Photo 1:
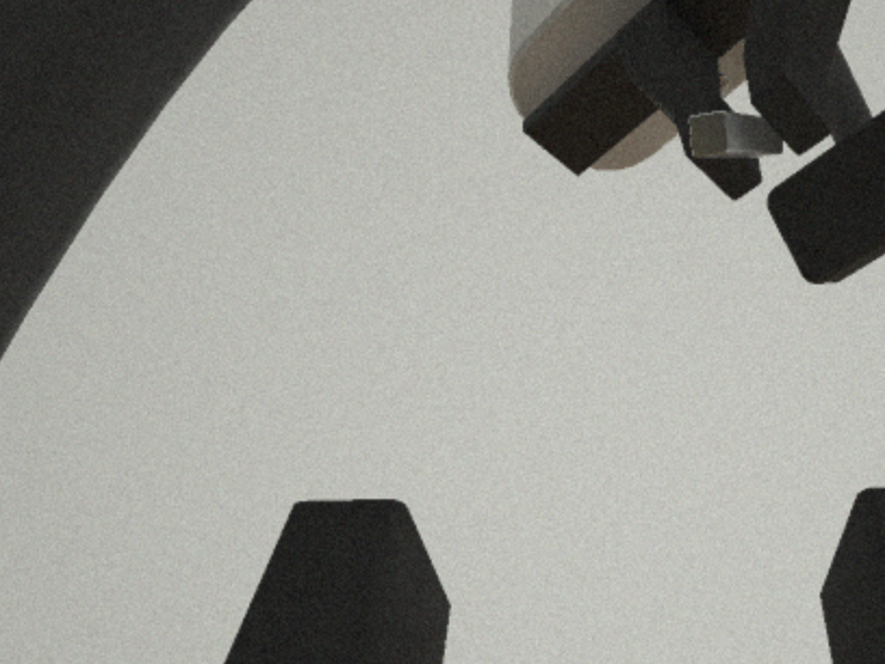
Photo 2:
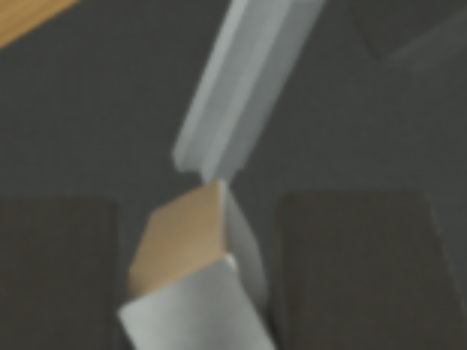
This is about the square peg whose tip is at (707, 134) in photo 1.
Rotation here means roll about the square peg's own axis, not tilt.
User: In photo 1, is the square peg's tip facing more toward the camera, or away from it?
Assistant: toward

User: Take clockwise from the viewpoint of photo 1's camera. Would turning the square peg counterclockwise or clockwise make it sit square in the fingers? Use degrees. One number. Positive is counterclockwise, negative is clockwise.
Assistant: 26

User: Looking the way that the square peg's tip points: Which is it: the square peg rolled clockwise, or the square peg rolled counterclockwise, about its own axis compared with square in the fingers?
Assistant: counterclockwise
